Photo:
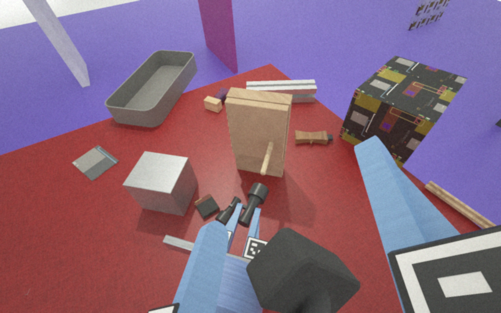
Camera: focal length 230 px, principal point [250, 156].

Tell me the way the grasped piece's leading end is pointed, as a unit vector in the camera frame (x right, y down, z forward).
[0.43, -0.72, 0.55]

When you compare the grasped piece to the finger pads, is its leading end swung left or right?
right

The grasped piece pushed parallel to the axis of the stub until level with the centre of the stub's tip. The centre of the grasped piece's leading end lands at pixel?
[267, 166]

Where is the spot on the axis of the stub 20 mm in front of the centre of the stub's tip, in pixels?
[258, 190]

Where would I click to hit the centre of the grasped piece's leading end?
[261, 188]

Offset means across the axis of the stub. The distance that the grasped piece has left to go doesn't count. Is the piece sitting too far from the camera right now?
No

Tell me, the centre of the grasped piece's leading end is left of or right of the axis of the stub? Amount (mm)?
right, 2.4 mm

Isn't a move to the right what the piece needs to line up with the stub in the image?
No

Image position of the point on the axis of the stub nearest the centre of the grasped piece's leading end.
[256, 195]

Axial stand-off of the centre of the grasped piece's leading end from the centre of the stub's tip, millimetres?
25.7 mm

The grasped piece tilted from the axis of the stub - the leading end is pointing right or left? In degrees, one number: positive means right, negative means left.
+10
